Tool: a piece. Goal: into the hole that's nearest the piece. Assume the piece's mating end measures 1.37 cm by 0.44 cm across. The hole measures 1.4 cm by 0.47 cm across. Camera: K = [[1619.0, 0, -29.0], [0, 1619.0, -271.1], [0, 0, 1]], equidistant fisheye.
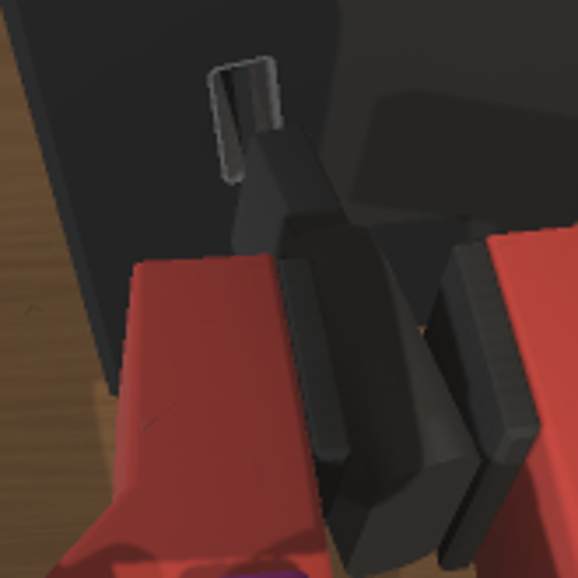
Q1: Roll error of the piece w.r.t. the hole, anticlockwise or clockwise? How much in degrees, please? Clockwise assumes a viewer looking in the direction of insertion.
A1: 11.2° clockwise
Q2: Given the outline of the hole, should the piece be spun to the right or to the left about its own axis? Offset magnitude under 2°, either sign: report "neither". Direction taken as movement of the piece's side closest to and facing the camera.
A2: Left
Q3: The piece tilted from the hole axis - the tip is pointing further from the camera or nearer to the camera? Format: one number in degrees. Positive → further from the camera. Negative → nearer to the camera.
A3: -2.4
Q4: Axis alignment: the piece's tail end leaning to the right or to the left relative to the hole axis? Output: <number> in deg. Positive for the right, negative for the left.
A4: 6.4
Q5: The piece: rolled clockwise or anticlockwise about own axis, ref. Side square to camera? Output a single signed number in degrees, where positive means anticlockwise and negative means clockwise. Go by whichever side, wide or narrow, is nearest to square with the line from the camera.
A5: -21.2
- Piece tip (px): (265, 184)
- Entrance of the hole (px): (248, 122)
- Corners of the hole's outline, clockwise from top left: (211, 71), (270, 57), (282, 168), (227, 181)
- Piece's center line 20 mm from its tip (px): (358, 397)
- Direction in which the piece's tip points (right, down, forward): [-0.21, -0.56, 0.80]
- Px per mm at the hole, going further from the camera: 7.9
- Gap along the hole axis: 6.5 mm
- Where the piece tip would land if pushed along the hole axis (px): (247, 122)
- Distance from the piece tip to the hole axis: 0.0 mm
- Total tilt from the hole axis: 6.8°
